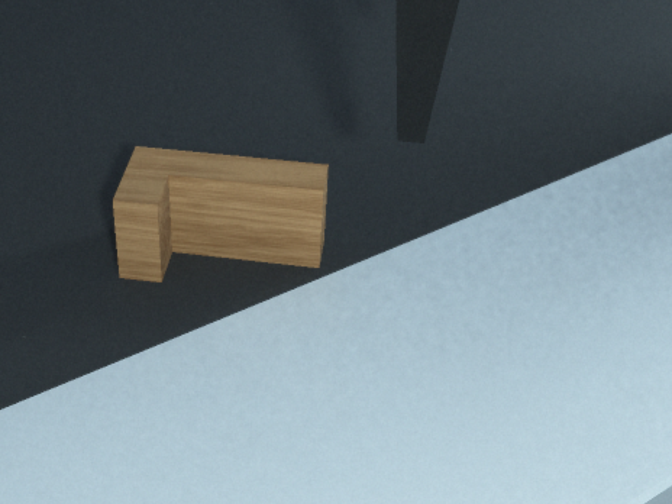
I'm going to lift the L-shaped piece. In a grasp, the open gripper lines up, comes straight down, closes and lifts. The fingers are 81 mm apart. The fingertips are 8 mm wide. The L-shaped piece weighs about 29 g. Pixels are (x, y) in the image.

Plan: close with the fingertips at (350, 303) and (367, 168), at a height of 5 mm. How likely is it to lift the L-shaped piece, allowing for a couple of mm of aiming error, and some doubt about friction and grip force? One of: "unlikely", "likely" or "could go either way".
unlikely
